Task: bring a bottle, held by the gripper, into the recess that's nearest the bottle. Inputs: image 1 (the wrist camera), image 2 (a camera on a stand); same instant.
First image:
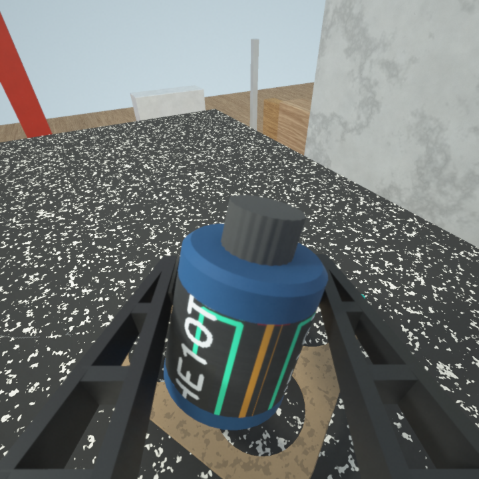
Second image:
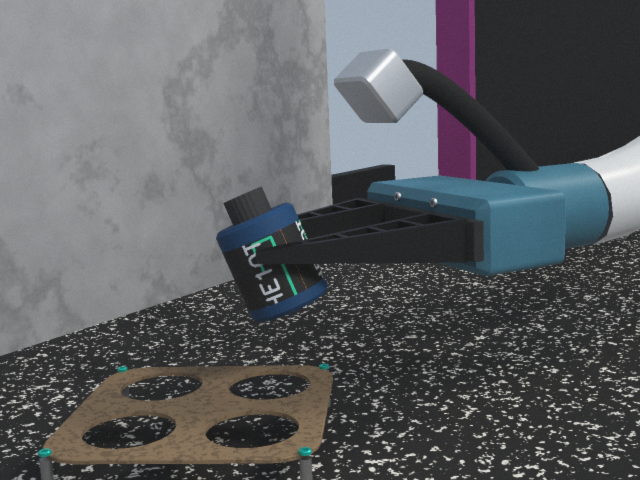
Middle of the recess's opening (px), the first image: [259, 400]
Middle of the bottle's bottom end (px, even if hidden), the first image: [224, 373]
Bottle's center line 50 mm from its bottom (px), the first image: [259, 238]
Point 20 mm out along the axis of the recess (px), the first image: [261, 380]
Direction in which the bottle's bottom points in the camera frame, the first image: [-0.21, 0.91, 0.37]
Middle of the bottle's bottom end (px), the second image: [291, 305]
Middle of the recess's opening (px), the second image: [269, 384]
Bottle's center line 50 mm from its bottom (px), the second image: [250, 212]
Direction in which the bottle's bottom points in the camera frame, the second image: [0.40, 0.91, 0.10]
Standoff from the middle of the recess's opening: 42.8 mm
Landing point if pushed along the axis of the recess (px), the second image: [295, 389]
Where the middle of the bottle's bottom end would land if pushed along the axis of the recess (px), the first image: [229, 420]

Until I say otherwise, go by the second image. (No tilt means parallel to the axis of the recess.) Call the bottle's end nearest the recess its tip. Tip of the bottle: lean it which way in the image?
Left

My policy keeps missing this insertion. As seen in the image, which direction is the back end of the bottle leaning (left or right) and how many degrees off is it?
Left, 21 degrees

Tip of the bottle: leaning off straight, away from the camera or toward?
Toward

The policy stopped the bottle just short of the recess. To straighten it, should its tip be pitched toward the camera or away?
Its tip should be pitched away from the camera.

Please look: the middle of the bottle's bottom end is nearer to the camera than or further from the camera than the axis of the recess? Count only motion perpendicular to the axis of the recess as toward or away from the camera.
Nearer

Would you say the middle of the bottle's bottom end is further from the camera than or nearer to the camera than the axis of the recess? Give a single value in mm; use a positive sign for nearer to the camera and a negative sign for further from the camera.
9.2

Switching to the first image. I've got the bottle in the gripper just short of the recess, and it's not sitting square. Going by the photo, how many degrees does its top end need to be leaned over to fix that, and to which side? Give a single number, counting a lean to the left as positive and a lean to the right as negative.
12°

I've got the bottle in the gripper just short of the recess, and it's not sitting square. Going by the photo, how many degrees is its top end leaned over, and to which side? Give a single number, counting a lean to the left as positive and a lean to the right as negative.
-12°

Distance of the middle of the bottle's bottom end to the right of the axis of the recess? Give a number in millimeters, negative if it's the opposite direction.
-13.5

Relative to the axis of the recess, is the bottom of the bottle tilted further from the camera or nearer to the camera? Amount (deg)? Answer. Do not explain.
Nearer, 17°

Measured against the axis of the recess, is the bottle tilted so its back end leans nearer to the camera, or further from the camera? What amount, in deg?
Further, 17°
